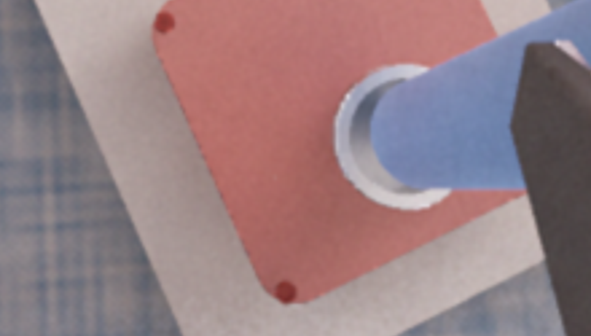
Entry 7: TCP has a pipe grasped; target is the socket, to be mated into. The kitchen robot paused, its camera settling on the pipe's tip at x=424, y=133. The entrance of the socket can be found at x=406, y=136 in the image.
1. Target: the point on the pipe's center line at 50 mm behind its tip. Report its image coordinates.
x=488, y=118

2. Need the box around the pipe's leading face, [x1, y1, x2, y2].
[370, 78, 477, 189]

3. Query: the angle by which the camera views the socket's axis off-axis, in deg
16°

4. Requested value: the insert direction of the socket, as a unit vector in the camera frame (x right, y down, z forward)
[-0.08, 0.10, 0.99]

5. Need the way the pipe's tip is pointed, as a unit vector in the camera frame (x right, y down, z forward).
[-0.06, 0.24, 0.97]

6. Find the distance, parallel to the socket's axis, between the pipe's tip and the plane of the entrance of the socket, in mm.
Can't tell exactly at this size: probably 0 to 26 mm. A closer look would settle it.

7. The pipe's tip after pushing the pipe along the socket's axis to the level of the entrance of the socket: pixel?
x=412, y=129

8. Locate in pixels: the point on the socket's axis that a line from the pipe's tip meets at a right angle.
x=417, y=140

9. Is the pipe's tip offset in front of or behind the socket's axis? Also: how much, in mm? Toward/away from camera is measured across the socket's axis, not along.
Behind, 1.1 mm

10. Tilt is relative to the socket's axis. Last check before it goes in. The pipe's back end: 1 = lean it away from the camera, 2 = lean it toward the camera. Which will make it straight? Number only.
1
